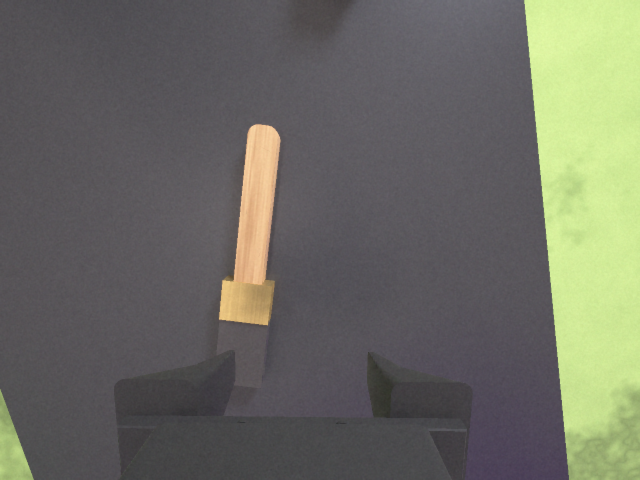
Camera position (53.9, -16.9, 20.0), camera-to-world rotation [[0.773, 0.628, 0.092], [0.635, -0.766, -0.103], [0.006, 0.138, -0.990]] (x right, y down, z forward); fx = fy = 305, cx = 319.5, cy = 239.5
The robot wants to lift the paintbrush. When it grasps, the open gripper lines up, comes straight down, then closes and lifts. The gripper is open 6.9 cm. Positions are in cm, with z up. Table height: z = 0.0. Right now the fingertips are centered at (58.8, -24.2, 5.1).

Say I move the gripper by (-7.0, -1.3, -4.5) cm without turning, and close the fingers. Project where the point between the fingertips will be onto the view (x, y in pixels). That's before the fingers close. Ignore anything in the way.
(209, 279)

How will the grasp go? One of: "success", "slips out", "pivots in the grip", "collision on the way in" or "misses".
collision on the way in
